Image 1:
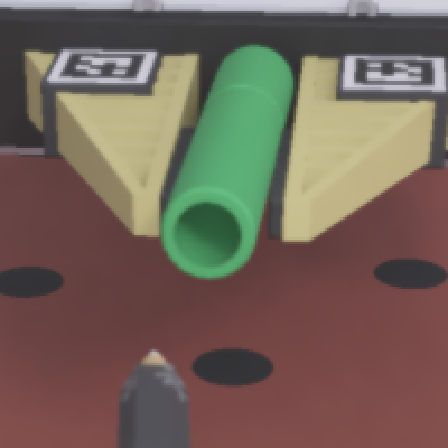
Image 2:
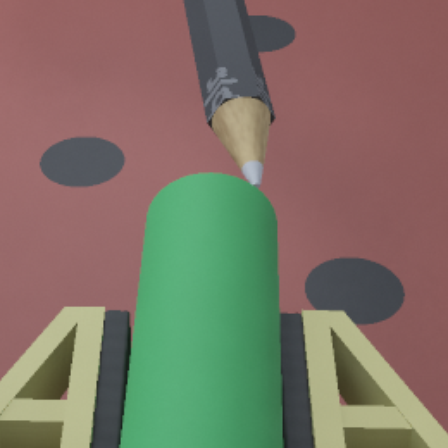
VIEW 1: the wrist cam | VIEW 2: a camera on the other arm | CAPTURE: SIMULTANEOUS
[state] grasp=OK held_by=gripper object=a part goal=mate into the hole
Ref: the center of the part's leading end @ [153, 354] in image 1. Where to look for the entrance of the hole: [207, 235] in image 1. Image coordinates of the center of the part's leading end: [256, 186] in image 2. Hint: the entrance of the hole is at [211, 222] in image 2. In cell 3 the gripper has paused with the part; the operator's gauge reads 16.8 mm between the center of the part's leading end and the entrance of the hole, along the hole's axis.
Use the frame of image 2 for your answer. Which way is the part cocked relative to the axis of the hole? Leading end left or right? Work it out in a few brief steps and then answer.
Leading end at [256, 186]
30 mm back along its center line: [220, 29]
If it were straight, that would be at [255, 44]
The difference has a component of 35.6 px left
At about 7.79 px/mm, that's 35.6 / 7.79 = 4.6 mm
Its rear end leans asin(4.6 / 30) = 9° that way, so its leading end points right
=> Right
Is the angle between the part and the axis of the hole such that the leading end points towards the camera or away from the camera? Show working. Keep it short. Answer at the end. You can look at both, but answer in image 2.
Leading end at [256, 186]
30 mm back along its center line: [220, 29]
If it were straight, that would be at [255, 44]
The difference has a component of 16.1 px towards the camera
At about 6.7 px/mm, that's 16.1 / 6.7 = 2.4 mm
Its rear end leans asin(2.4 / 30) = 5° that way, so its leading end points away from the camera
=> Away
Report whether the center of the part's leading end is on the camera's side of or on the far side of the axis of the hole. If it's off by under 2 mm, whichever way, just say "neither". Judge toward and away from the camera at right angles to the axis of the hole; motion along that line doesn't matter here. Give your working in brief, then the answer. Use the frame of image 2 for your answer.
Image 2: leading end at [256, 186], hole at [211, 222]
Image 1: leading end at [153, 354], hole at [207, 235]
Let g be the gap along the axis, d the offset away from image 2's camera, and s the offset to the right in image 2
s ≈ 4.4 mm
In image 2 it looks 4.2 mm out along the axis: 0.63 g - 0.77 d + 0.02 s = 4.2
In image 1 it looks 15.4 mm out along the axis: 0.4 g + 0.88 d + 0.25 s = 15.4
Solving: g = 17.0 mm, d = 8.5 mm
=> Far side
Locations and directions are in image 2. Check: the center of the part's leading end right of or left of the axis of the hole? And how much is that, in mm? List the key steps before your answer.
Leading end at [256, 186], hole at [211, 222]
Gap along the axis ≈ 16.8 mm
Pushed straight in, it lands at [256, 291]
Its miss has a component of 46.5 px right
Scale that way ≈ 10.52 px/mm
Offset = 46.5 / 10.52 = 4.4 mm
=> 4.4 mm right
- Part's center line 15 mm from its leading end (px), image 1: [153, 404]
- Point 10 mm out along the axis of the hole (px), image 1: [197, 267]
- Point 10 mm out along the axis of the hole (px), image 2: [214, 159]
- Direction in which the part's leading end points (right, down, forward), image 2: [0.08, 0.61, -0.79]
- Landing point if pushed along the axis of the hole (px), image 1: [173, 295]
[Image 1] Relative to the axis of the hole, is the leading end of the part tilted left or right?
Left
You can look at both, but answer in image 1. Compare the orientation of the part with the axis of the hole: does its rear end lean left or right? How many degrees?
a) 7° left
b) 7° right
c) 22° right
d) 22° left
b
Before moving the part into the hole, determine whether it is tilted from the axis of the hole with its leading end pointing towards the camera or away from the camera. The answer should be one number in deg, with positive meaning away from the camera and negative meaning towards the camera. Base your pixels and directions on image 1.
+7
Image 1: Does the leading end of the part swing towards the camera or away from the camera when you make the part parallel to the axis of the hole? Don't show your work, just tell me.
Towards
